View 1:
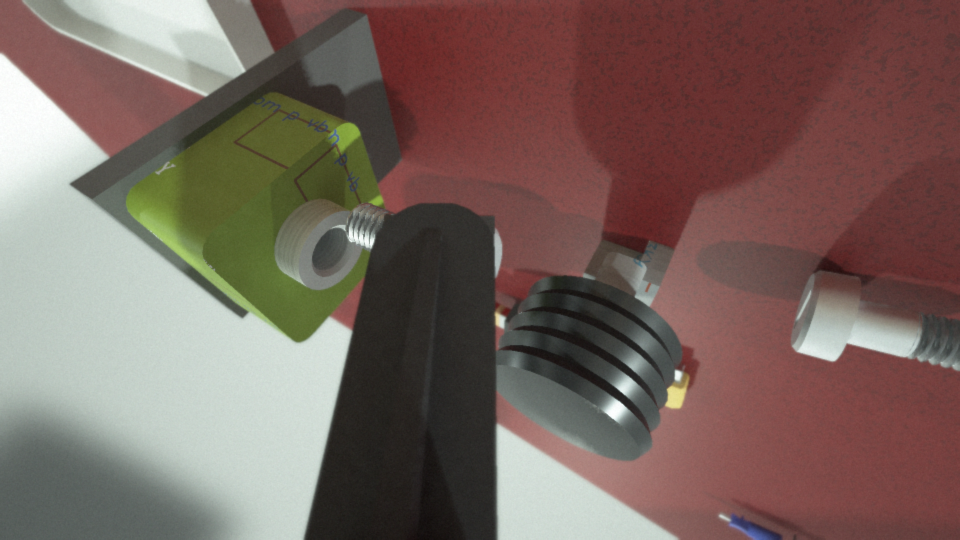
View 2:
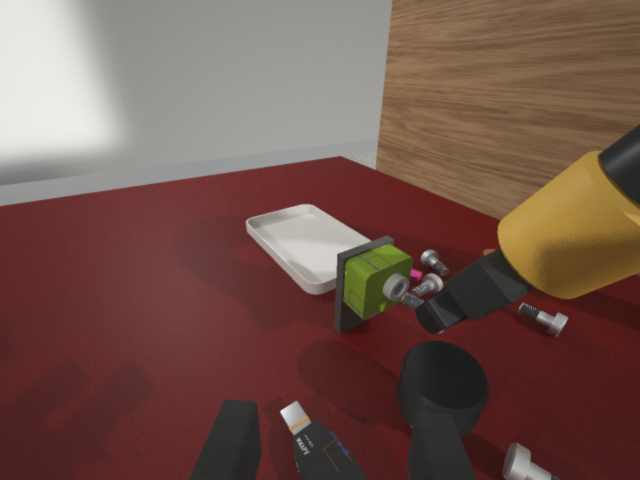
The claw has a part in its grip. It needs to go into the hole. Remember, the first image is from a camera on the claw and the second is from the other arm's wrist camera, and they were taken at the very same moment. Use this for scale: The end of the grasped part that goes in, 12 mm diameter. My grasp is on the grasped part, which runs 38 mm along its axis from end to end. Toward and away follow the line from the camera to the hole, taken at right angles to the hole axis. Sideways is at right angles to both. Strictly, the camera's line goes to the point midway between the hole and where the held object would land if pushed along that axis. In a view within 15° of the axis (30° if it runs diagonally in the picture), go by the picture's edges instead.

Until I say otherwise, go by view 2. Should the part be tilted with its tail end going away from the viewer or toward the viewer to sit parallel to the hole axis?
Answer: toward

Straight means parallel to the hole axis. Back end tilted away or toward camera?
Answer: away

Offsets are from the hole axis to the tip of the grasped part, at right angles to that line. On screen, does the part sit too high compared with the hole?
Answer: No

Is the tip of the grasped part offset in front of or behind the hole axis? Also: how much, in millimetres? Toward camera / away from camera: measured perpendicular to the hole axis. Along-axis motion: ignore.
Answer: 9.6 mm behind

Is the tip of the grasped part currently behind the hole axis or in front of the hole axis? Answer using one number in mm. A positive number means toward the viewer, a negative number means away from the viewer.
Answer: -9.6

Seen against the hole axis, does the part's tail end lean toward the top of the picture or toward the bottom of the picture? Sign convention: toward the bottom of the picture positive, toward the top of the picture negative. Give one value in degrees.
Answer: -7
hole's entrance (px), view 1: (334, 251)
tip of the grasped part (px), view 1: (361, 223)
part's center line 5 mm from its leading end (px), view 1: (375, 229)
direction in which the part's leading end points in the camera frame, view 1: [-0.84, -0.36, 0.42]
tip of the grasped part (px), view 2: (405, 298)
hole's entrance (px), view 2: (399, 289)
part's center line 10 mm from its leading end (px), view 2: (415, 303)
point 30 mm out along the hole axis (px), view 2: (428, 310)
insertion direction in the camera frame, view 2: [-0.55, -0.42, 0.72]
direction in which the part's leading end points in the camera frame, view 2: [-0.66, -0.36, 0.66]
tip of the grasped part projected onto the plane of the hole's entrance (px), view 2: (402, 295)
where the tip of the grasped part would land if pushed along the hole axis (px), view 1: (351, 217)
